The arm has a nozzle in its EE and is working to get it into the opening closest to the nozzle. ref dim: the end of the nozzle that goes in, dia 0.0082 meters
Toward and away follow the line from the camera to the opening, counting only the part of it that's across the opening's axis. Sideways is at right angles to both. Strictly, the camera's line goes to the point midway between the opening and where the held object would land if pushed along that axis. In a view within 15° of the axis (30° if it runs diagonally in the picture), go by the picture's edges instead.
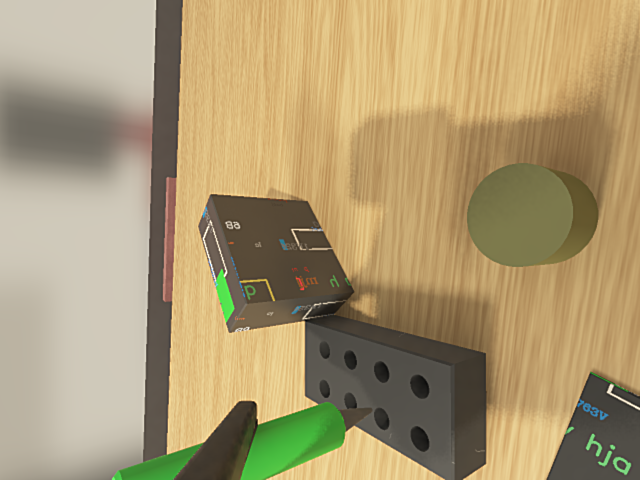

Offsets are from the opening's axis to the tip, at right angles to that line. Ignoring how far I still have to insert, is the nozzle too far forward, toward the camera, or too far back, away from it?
It's too far back.
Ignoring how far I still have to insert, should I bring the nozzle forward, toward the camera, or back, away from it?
I should bring it forward.
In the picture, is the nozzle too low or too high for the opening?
It's too low in the picture.
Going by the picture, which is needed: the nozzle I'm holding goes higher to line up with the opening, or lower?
higher
